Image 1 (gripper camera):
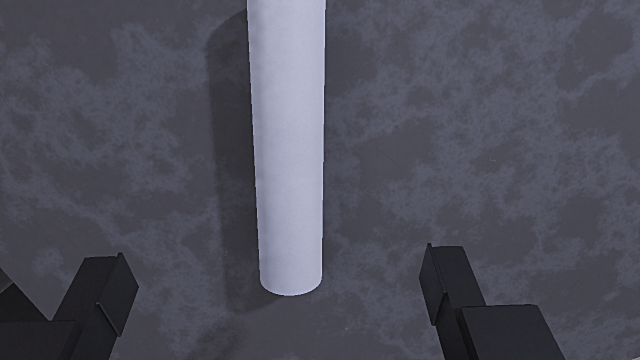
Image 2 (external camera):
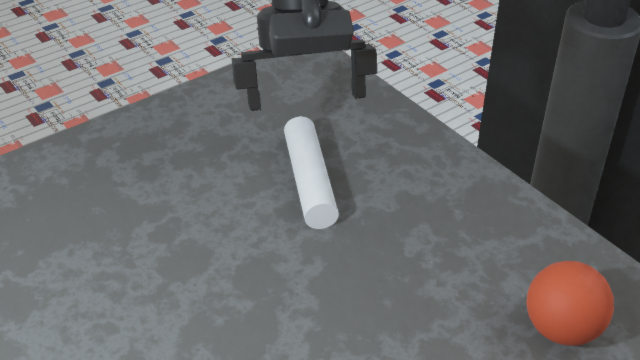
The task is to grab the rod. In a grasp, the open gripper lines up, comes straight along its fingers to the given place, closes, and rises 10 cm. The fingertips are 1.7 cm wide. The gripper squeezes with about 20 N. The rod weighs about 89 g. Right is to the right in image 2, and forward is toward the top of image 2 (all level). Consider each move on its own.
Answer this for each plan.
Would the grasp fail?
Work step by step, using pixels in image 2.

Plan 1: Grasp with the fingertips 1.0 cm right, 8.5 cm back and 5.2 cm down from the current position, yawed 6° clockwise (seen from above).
Open fingertips: (268, 209) and (367, 203)
Their height above the table: 3.2 cm
Way in: clear.
The fingers overlap it by 0.2 cm from their tips.
They meet a corner or a slope.
That's too steep for friction to hold.
Answer: Yes

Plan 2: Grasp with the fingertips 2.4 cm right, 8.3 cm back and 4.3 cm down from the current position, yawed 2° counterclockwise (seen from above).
Open fingertips: (284, 204) and (381, 189)
Their height above the table: 4.2 cm
Way in: clear.
Between the pads: nothing. They close 0.9 cm short of it.
Answer: Yes

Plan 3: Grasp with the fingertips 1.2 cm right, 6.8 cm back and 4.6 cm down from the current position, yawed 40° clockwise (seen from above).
Open fingertips: (278, 172) and (363, 204)
Their height above the table: 3.9 cm
Way in: clear.
Between the pads: nothing. They close 0.5 cm short of it.
Answer: Yes

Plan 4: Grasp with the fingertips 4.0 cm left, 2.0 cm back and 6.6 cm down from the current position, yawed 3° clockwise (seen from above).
Open fingertips: (219, 174) and (310, 165)
Their height above the table: 1.9 cm
Way in: a finger hits the rod at (309, 148).
Answer: Yes
